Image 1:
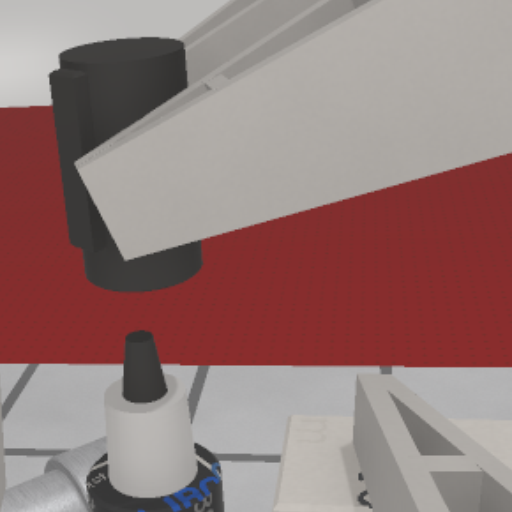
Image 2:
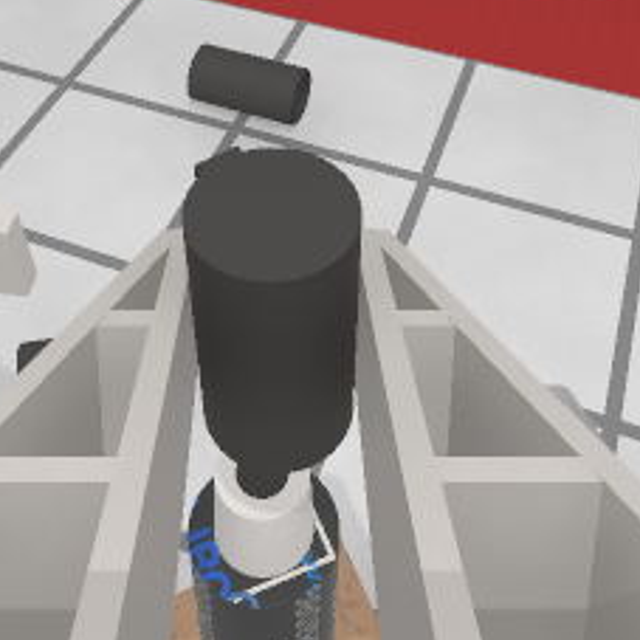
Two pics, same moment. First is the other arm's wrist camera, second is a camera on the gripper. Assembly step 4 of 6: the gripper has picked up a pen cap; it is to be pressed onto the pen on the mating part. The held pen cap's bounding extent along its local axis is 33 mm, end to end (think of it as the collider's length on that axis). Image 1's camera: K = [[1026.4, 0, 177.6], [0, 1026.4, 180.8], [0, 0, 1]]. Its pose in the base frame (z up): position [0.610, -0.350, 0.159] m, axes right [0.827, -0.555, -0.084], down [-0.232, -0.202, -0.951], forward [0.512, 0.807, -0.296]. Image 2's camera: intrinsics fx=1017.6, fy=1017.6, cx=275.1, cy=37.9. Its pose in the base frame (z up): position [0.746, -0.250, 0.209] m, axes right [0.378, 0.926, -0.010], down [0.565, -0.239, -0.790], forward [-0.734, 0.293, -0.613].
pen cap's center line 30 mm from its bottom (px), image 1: [124, 73]
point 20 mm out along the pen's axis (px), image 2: [257, 337]
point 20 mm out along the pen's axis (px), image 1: [126, 211]
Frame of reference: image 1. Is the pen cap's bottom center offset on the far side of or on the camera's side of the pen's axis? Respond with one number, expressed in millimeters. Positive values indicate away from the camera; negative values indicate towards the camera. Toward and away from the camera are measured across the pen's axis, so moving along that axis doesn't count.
2.6
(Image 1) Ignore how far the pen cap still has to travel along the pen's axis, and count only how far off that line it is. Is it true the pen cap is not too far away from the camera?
No
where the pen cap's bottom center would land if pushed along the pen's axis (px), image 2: [279, 449]
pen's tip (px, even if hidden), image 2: [260, 433]
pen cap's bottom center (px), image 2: [278, 404]
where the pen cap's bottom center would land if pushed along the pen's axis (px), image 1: [150, 328]
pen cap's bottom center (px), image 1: [144, 268]
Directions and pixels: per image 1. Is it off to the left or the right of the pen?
right
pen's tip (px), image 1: [139, 336]
